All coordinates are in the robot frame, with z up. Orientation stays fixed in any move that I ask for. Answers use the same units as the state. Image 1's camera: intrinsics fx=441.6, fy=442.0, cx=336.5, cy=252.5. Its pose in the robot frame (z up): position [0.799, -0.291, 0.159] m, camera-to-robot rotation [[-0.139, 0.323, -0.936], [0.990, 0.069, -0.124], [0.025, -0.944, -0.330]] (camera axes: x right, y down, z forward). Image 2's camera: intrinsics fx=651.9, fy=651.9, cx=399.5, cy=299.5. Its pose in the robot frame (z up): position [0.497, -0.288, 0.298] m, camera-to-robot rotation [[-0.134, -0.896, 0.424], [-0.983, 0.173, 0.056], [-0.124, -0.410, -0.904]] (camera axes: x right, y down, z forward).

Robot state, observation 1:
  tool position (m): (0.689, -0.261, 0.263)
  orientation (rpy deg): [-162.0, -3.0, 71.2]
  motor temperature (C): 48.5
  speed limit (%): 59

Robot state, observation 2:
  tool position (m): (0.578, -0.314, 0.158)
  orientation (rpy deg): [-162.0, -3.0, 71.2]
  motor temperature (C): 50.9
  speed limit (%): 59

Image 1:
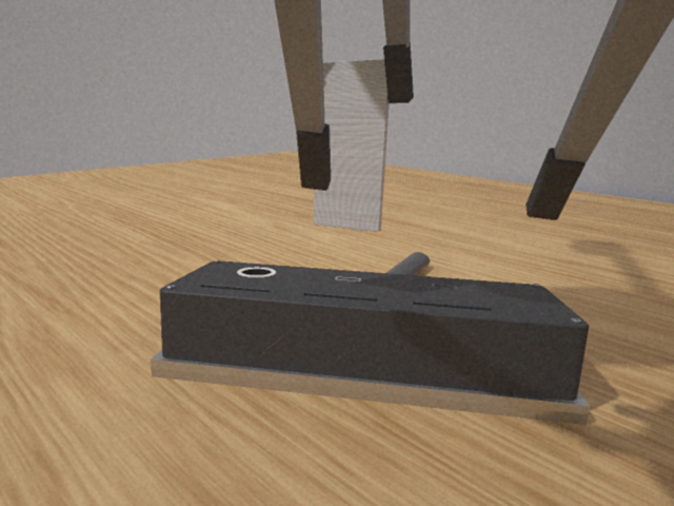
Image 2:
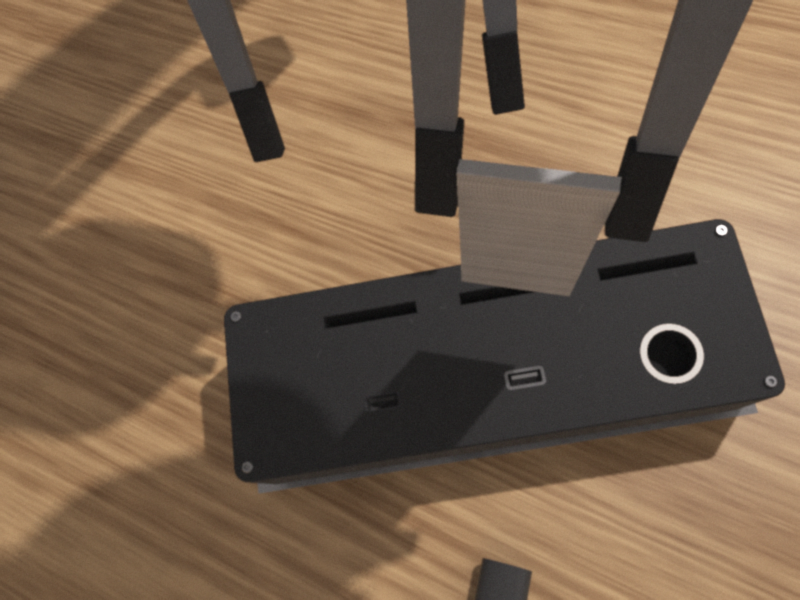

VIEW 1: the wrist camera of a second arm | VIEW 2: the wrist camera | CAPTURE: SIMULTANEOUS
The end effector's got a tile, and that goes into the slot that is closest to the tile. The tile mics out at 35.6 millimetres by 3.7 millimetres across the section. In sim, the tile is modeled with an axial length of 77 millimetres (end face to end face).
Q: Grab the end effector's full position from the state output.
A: (0.578, -0.314, 0.158)
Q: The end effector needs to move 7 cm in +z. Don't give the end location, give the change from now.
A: (0.000, 0.000, 0.070)
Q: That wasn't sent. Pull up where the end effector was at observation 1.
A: (0.689, -0.261, 0.263)
